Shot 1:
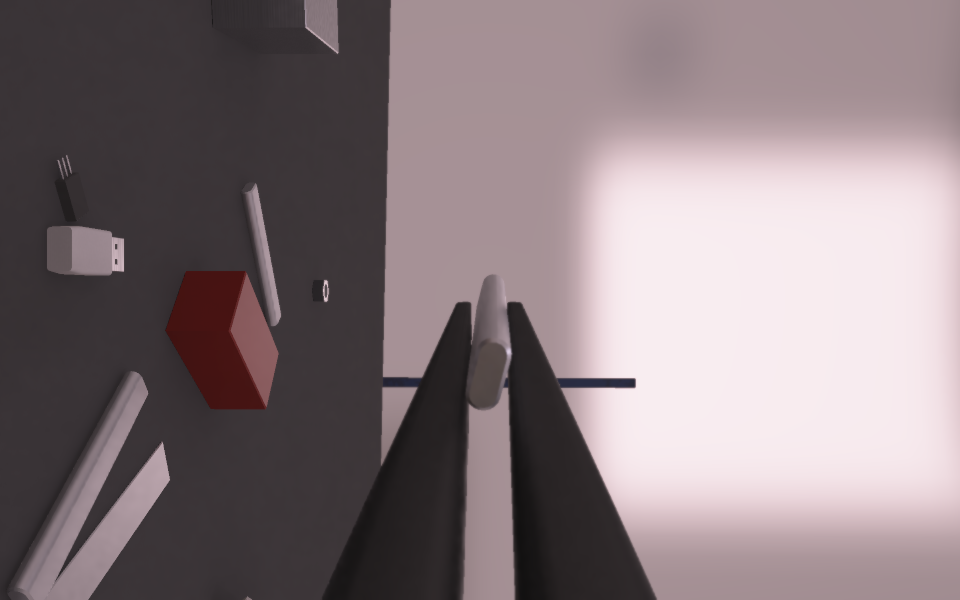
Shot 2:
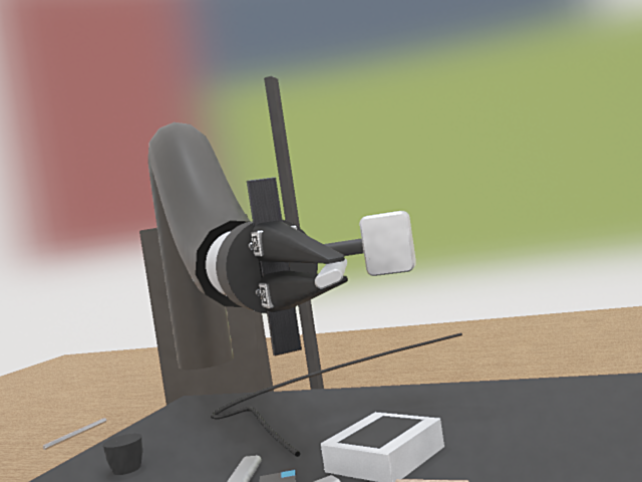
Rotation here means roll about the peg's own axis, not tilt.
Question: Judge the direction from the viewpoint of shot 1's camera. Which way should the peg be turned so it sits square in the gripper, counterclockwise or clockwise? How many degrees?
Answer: Counterclockwise, 14 degrees
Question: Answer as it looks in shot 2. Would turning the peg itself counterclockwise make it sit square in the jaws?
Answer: No
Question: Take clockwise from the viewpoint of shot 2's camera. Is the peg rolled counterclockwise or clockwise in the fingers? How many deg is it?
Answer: Counterclockwise, 14 degrees
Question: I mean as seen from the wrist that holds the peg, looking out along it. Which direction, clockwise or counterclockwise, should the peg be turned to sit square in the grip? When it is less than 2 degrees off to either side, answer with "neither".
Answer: Counterclockwise
